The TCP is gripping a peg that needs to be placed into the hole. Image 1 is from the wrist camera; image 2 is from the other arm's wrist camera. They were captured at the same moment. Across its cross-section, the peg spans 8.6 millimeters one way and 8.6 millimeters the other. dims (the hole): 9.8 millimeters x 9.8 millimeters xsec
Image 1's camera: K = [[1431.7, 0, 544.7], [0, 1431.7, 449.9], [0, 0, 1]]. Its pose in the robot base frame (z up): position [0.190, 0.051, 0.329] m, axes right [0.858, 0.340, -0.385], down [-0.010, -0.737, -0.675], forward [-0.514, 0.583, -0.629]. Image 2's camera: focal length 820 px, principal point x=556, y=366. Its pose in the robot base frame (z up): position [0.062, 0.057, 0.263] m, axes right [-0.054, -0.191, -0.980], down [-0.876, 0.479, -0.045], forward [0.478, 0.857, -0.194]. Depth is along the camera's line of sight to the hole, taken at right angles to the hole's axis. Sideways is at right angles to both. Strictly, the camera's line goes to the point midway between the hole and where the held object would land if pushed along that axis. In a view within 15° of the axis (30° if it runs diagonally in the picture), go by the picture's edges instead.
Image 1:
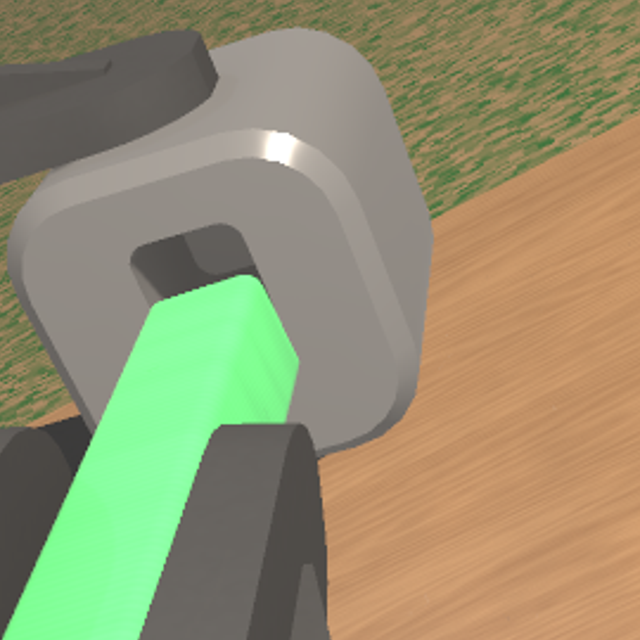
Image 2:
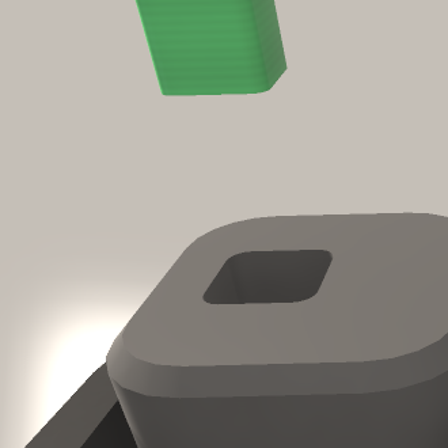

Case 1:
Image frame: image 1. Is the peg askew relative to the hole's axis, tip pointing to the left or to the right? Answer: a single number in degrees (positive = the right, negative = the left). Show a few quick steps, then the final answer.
Tip at x=225, y=340
30 mm back along its center line: x=136, y=600
If it were straight, that would be at x=132, y=597
The difference has a component of 4.6 px to the right
At about 18.92 px/mm, that's 4.6 / 18.92 = 0.2 mm
Its back end leans asin(0.2 / 30) = 0° that way
Answer: 0
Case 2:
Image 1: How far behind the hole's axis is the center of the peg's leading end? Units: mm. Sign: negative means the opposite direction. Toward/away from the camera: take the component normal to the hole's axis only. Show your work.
Image 1: tip at x=225, y=340, hole at x=202, y=287
Image 2: tip at x=226, y=79, hole at x=270, y=275
Let g be the gap along the axis, d the offset away from image 1's camera, and s the offset to the right in image 1
s ≈ 3.0 mm
In image 1 it looks 2.9 mm out along the axis: 0.47 g + 0.88 d - 0.02 s = 2.9
In image 2 it looks 16.5 mm out along the axis: 0.9 g - 0.39 d + 0.2 s = 16.5
Solving: g = 15.5 mm, d = -4.9 mm
Answer: -4.9
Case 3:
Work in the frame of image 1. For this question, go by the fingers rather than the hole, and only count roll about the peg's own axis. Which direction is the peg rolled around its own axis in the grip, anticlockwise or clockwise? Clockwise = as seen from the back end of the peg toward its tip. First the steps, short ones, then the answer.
Across its tip, its midline runs from x=170, y=357 to x=280, y=322
Square in the fingers, that would run from x=165, y=341 to x=285, y=338
So it's rolled about 18° anticlockwise
Answer: anticlockwise
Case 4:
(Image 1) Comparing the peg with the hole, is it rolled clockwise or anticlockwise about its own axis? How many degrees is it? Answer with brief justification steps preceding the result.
Across its tip, its midline runs from x=170, y=357 to x=280, y=322
Matched to the hole, that would run from x=169, y=355 to x=281, y=324
So it's rolled about 2° anticlockwise
Answer: anticlockwise, 2 deg
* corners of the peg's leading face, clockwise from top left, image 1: x=143, y=307, x=255, y=270, x=305, y=371, x=197, y=405
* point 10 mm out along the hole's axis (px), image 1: x=179, y=344
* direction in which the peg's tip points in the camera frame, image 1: [-0.03, -0.54, 0.84]
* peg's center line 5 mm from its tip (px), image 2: x=212, y=16
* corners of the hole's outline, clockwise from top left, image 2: x=232, y=251, x=337, y=249, x=313, y=301, x=196, y=305
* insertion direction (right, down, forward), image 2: [0.02, 0.82, 0.57]
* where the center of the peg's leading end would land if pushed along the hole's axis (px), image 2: x=267, y=248
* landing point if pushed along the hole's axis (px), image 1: x=257, y=250
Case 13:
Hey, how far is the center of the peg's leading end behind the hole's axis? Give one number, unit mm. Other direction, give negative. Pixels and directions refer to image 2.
5.8
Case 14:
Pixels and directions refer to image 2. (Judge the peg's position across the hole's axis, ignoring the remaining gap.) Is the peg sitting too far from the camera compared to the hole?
Yes
